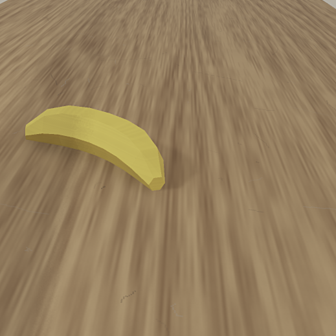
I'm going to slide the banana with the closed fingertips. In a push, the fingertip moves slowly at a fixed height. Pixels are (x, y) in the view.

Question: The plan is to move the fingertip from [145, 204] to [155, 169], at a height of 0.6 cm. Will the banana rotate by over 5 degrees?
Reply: Yes
